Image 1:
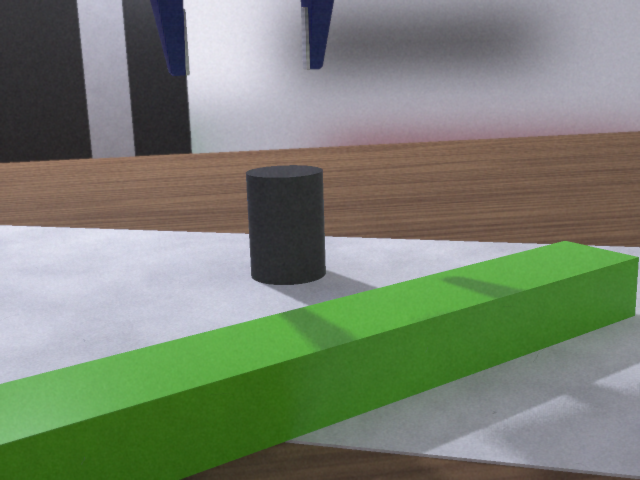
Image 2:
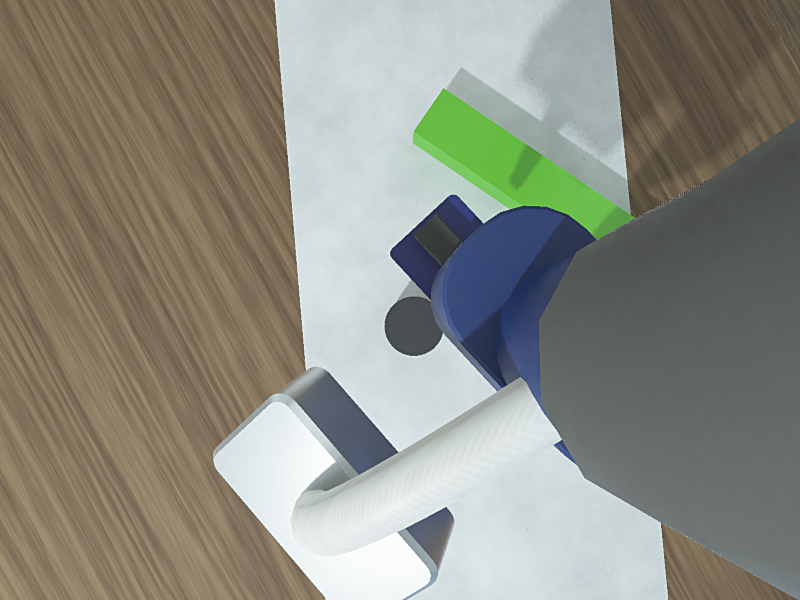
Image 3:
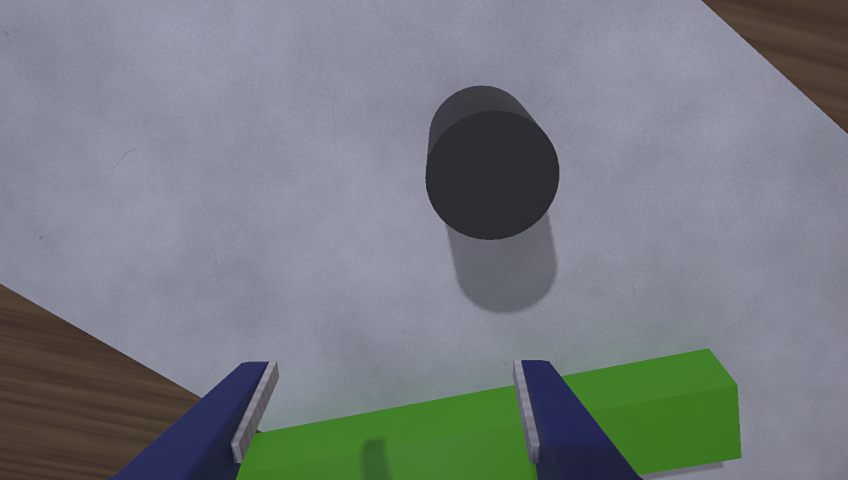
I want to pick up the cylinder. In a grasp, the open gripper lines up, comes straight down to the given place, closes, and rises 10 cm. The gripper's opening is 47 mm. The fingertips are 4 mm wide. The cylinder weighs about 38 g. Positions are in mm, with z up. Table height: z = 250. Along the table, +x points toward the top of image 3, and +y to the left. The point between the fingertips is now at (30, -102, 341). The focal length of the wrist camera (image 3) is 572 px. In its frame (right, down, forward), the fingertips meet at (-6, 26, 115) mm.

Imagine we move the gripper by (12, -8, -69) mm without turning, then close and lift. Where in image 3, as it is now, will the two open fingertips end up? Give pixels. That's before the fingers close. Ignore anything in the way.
(359, 203) and (514, 201)

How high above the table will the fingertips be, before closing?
22 mm

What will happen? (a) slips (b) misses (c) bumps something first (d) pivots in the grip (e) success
c

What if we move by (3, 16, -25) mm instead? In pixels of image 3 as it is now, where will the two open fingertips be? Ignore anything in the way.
(240, 297) and (434, 295)

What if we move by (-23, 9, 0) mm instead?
(248, 456) and (465, 456)
